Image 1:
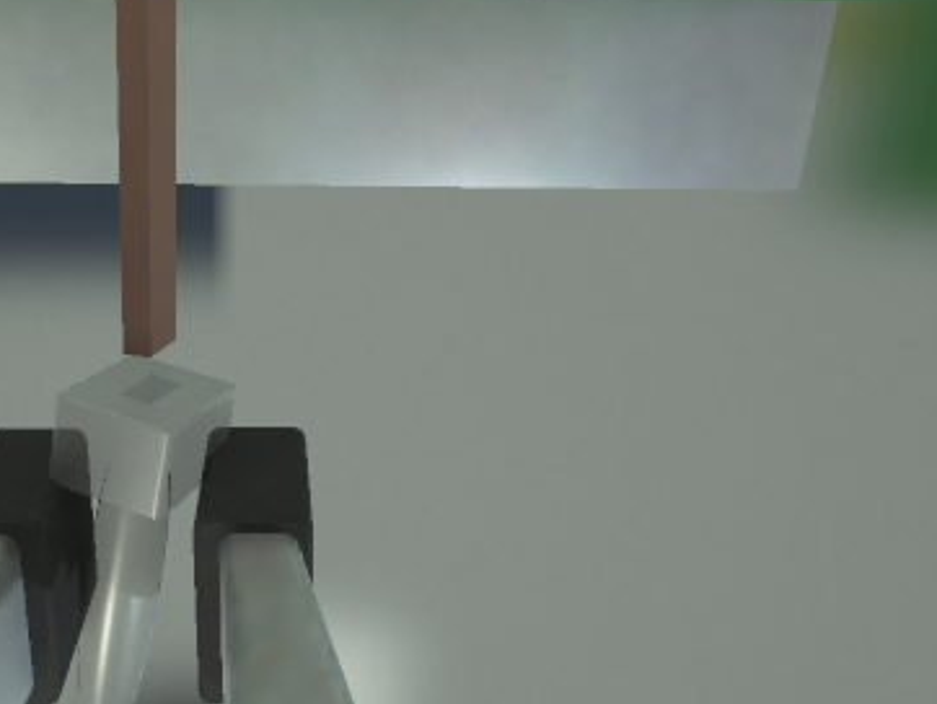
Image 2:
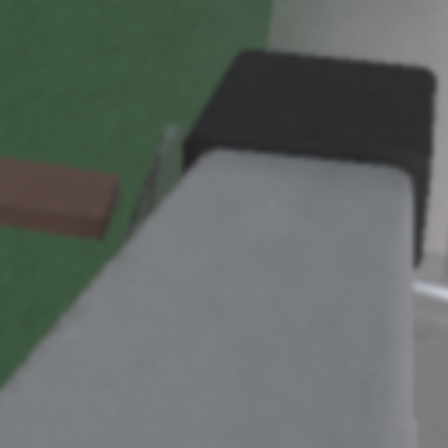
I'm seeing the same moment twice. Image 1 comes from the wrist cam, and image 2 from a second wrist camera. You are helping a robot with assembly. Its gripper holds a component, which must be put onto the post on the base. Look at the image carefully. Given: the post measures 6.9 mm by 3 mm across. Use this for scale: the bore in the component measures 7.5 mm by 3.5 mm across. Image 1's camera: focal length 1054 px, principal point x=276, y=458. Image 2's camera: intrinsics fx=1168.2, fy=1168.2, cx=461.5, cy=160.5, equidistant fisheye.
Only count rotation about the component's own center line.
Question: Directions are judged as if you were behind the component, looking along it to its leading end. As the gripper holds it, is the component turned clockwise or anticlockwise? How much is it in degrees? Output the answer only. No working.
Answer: Anticlockwise, 20°

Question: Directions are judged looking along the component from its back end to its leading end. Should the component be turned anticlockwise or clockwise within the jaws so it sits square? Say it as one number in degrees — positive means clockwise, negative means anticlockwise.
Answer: 20

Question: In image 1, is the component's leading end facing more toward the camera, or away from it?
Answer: Toward

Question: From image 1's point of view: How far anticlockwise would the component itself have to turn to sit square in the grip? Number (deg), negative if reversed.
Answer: 20

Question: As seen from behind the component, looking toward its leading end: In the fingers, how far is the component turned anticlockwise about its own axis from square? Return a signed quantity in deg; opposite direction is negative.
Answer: 20
